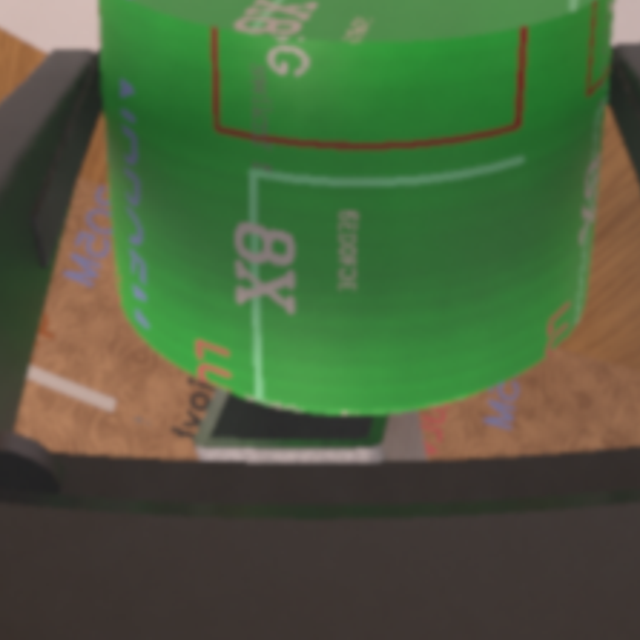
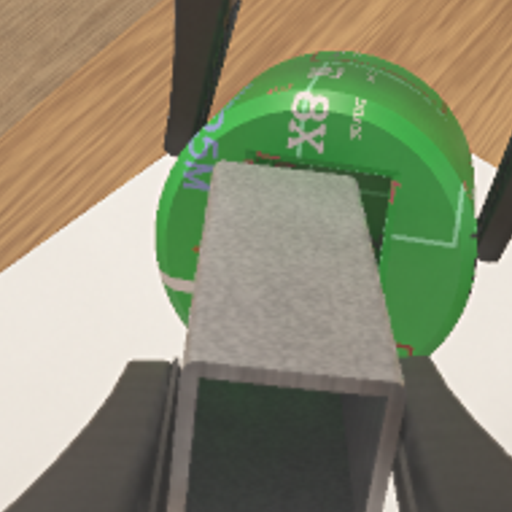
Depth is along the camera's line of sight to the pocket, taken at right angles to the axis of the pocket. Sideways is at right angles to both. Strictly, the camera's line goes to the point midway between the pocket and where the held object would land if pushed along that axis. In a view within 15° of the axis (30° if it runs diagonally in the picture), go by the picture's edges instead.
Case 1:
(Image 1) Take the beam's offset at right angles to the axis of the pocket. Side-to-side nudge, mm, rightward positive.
4.6 mm
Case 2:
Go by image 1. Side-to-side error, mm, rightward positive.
-4.6 mm
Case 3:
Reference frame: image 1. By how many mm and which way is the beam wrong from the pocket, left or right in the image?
4.6 mm left
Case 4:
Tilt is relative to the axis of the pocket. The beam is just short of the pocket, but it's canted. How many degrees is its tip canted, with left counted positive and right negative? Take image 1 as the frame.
+10.0°
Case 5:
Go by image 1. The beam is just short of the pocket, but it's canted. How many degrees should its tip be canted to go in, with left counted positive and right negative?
-10.0°
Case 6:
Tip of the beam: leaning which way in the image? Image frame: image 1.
Left
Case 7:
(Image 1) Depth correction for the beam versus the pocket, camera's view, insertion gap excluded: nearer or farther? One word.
farther
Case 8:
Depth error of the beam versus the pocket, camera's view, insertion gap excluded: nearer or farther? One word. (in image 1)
nearer
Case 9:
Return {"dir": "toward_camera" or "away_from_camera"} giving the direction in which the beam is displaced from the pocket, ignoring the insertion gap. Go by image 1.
{"dir": "toward_camera"}
